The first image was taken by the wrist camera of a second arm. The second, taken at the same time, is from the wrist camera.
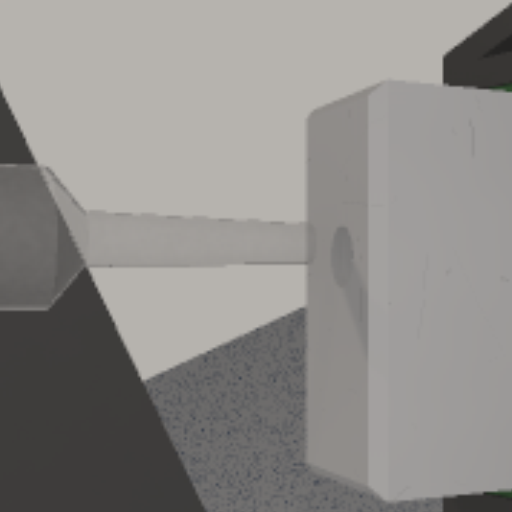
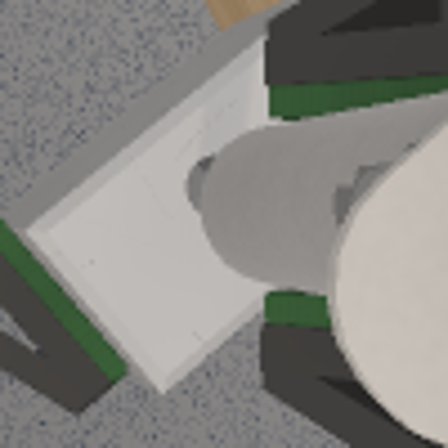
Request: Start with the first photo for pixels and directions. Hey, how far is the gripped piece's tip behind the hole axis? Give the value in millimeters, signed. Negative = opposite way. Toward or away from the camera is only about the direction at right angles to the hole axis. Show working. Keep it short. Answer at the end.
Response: Leading end at (309, 243), hole at (341, 256)
Gap along the axis ≈ 2.9 mm
Pushed straight in, it lands at (337, 244)
Its miss has a component of 4.1 px away from the viewer
Scale that way ≈ 3.75 px/mm
Offset = 4.1 / 3.75 = 1.1 mm
Answer: 1.1

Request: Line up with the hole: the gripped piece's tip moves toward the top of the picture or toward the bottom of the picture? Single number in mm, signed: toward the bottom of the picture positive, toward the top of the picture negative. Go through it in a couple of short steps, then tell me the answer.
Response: Leading end at (309, 243), hole at (341, 256)
Gap along the axis ≈ 2.9 mm
Pushed straight in, it lands at (337, 244)
Its miss has a component of 12.1 px toward the top of the picture
Scale that way ≈ 10.32 px/mm
Offset = 12.1 / 10.32 = 1.2 mm
Answer: 1.2

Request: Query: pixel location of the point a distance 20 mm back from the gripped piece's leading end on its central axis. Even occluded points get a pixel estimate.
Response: (90, 239)

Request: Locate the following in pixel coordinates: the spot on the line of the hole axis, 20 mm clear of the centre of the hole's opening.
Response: (126, 253)

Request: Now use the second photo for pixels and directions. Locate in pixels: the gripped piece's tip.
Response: (220, 204)

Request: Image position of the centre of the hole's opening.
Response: (217, 186)

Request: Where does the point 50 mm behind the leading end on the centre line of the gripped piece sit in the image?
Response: (370, 205)

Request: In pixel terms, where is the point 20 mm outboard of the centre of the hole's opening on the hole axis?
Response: (264, 185)

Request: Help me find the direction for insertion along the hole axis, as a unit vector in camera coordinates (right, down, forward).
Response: [-0.27, 0.02, 0.96]

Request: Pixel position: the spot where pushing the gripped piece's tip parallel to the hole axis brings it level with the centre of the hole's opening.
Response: (215, 204)
